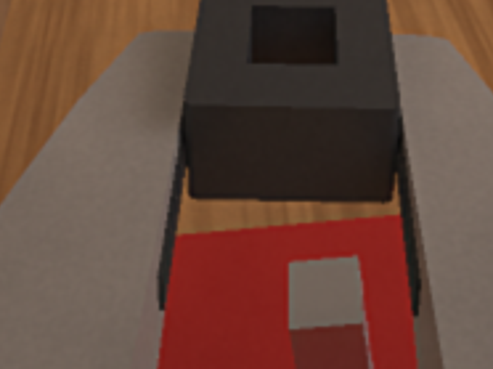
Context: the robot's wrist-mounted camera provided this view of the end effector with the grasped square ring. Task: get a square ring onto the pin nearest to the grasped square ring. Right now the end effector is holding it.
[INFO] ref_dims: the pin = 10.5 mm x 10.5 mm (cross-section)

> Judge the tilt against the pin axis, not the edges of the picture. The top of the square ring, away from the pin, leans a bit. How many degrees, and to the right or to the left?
8° to the right
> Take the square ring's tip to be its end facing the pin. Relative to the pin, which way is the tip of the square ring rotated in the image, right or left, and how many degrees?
Left, 8 degrees
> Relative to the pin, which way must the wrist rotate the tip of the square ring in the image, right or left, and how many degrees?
Right, 8 degrees
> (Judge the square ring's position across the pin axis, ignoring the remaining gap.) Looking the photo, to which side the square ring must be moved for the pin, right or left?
Right
